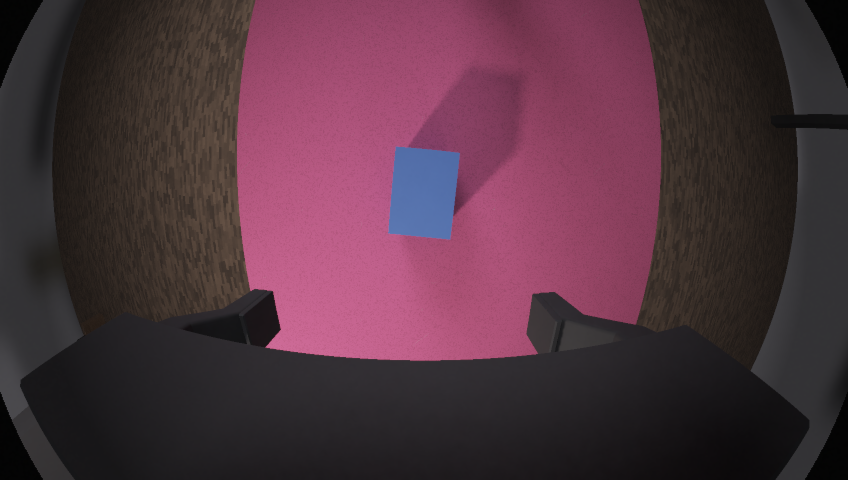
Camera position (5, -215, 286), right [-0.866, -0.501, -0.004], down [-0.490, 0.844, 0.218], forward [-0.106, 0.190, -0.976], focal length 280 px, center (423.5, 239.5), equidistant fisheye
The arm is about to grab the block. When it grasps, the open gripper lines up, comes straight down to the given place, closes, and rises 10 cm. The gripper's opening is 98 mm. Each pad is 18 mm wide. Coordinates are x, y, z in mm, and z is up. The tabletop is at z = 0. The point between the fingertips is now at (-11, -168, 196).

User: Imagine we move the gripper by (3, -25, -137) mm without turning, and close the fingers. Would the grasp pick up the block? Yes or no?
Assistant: Yes
